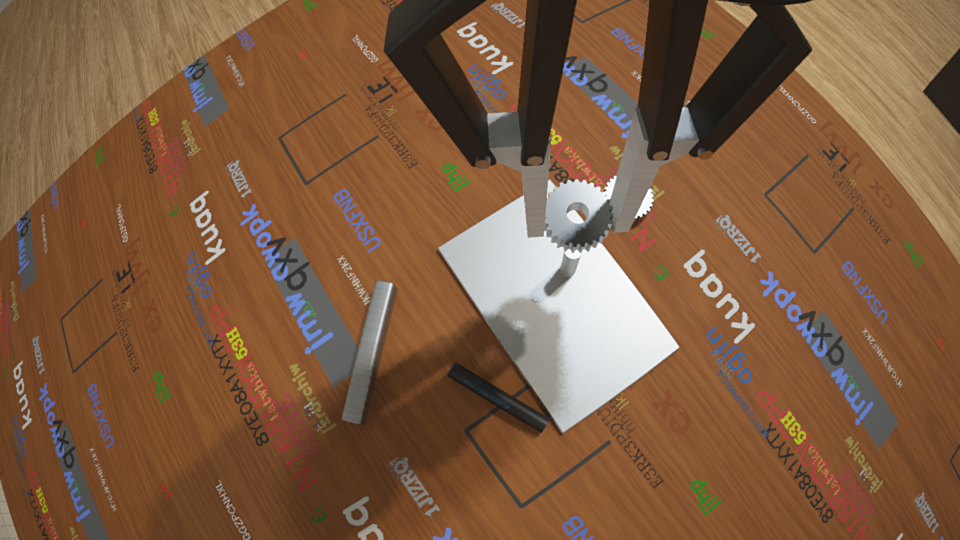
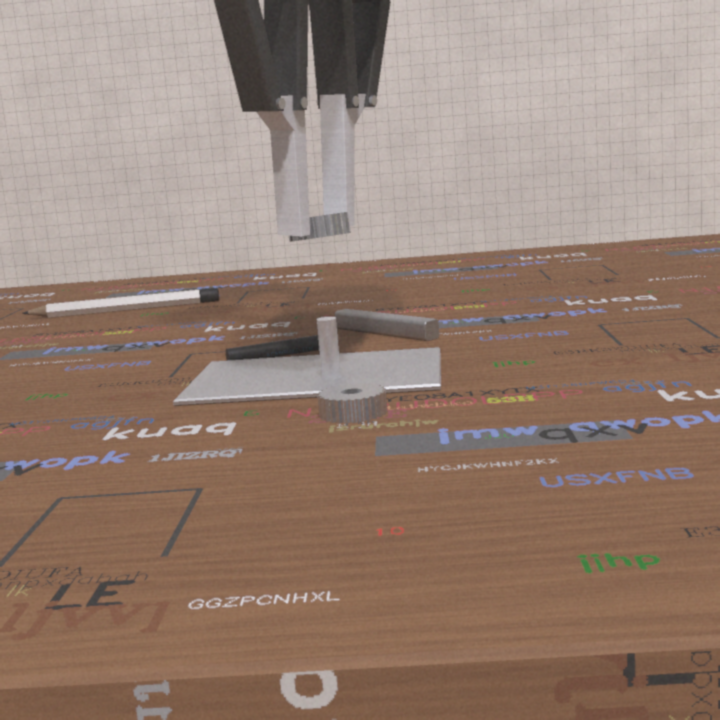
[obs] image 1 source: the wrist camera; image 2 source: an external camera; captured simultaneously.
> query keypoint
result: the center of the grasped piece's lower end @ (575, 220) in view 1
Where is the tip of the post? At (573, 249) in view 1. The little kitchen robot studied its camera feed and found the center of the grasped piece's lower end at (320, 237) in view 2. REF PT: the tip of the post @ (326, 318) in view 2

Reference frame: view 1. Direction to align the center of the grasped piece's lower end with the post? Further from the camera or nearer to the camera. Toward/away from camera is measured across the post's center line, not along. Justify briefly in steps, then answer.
View 1: bottom at (575, 220), post at (573, 249)
View 2: bottom at (320, 237), post at (326, 318)
Let g be the gap along the axis, d the offset away from view 1's camera, and s the offset to the right in view 1
s ≈ -2.2 mm
In view 1 it looks 11.9 mm out along the axis: 0.38 g + 0.92 d + 0.01 s = 11.9
In view 2 it looks 36.8 mm out along the axis: 0.98 g - 0.15 d - 0.09 s = 36.8
Solving: g = 37.0 mm, d = -2.3 mm
So: further
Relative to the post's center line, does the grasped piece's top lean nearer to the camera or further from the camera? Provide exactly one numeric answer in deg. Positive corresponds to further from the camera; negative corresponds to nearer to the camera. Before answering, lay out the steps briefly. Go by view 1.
If it were straight, the grasped piece would be seen about 26° from end-on
It's seen about 20° from end-on
Its top leans 26 - 20 = 6° nearer to the camera, so its bottom points further from the camera
So: -6
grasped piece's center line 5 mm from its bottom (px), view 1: (576, 216)
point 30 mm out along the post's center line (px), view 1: (580, 223)
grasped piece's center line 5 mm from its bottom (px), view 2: (318, 226)
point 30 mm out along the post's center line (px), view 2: (320, 253)
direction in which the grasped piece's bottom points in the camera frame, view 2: [0.14, 0.98, 0.14]
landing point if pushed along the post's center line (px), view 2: (327, 317)
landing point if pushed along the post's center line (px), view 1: (567, 253)
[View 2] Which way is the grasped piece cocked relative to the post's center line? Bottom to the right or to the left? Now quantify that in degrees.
4° right
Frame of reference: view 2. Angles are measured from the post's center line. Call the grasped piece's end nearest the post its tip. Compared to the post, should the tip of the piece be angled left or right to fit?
Left.
